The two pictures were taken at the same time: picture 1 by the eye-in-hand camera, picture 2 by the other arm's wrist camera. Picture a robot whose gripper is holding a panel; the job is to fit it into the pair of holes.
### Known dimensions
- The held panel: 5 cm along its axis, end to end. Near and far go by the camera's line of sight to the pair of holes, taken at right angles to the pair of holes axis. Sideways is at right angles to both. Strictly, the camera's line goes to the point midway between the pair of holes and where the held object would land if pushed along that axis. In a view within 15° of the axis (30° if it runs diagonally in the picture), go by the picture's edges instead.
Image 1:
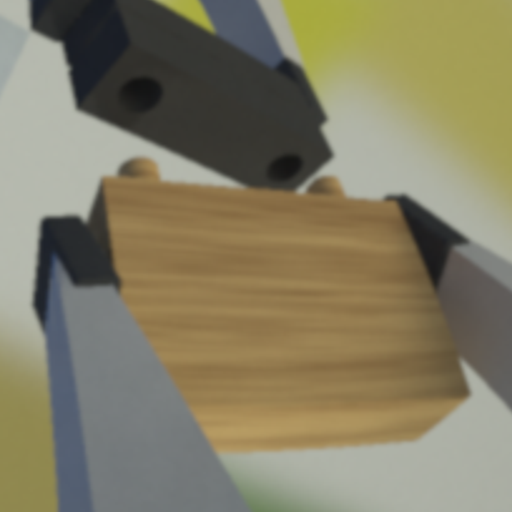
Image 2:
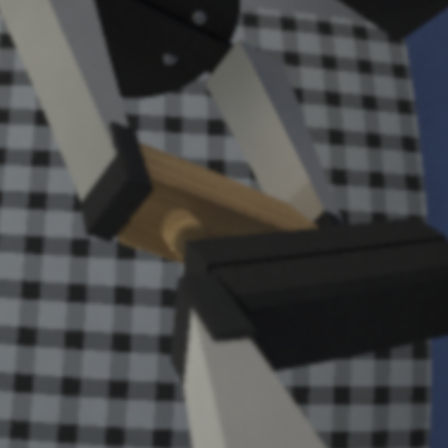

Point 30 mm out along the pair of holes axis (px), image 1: (266, 266)
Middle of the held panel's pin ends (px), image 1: (235, 178)
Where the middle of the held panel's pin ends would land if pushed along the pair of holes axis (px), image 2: (282, 283)
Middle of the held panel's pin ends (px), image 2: (269, 271)
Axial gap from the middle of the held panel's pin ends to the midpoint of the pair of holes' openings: 5.9 mm
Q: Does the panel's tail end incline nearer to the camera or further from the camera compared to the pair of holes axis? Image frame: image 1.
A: Nearer
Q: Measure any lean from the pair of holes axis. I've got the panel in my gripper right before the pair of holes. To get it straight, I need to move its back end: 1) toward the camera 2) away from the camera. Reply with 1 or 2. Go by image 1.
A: 2
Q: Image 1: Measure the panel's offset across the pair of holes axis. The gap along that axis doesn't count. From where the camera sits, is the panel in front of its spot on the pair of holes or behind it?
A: behind
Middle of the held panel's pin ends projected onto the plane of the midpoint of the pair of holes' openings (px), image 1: (226, 156)
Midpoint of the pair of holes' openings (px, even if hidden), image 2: (307, 265)
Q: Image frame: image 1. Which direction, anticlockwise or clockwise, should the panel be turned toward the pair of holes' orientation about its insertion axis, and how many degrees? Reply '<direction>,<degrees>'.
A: clockwise,23
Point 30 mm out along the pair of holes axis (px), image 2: (244, 213)
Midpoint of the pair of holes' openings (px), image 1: (219, 134)
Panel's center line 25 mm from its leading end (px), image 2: (226, 227)
